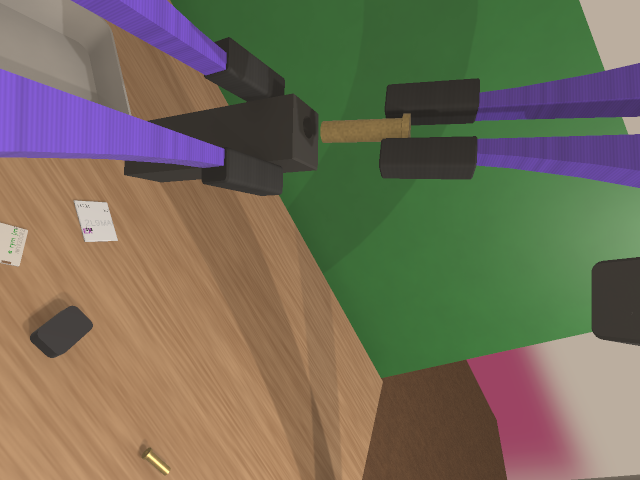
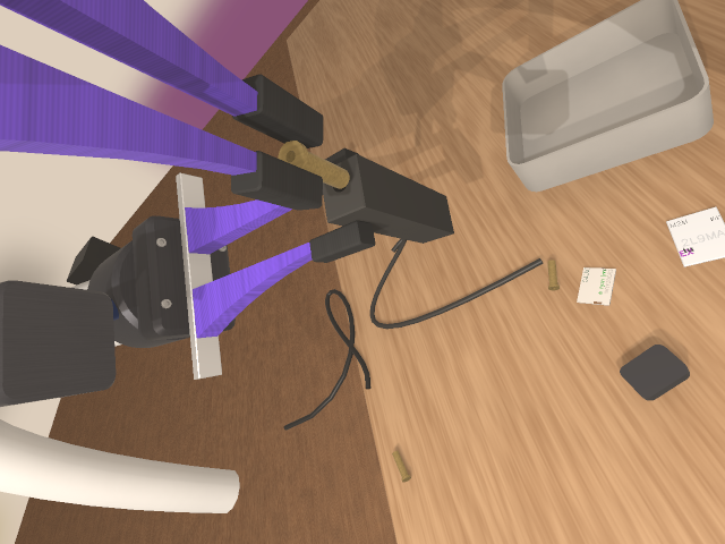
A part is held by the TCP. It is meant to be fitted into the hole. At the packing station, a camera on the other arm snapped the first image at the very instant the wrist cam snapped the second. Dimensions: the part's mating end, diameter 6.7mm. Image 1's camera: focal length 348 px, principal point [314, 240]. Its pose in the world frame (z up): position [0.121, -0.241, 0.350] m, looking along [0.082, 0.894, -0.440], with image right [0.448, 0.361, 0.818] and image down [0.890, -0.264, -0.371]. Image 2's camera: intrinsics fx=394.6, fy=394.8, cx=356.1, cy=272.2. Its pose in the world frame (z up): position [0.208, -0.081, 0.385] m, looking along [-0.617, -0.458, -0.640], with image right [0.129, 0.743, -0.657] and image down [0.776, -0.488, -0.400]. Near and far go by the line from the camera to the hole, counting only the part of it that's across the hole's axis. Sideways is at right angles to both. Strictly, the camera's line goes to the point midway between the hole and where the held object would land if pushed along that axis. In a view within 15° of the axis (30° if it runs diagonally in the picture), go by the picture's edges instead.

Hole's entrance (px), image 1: [308, 127]
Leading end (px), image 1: [323, 132]
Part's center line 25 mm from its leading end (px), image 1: [403, 129]
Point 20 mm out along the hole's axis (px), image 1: [369, 118]
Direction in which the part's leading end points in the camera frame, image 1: [-0.95, -0.07, 0.31]
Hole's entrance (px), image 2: [339, 182]
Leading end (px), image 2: [340, 178]
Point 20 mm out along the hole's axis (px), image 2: [299, 167]
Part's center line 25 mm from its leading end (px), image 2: [294, 158]
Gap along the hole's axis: 0.0039 m
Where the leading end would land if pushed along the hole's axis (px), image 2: [347, 181]
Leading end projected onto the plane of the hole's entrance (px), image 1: [312, 133]
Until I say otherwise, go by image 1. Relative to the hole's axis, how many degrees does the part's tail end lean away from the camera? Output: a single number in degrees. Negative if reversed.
6.0
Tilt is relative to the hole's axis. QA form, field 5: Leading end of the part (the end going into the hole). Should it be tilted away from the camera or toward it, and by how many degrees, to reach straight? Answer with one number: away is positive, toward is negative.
6.0°
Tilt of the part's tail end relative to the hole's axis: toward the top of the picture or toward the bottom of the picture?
Down
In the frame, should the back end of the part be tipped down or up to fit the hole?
up
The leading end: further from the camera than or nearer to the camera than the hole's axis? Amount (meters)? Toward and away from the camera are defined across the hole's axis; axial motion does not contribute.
Further, 0.0029 m
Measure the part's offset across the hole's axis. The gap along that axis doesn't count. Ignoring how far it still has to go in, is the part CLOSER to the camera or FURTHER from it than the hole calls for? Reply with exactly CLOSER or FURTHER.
FURTHER
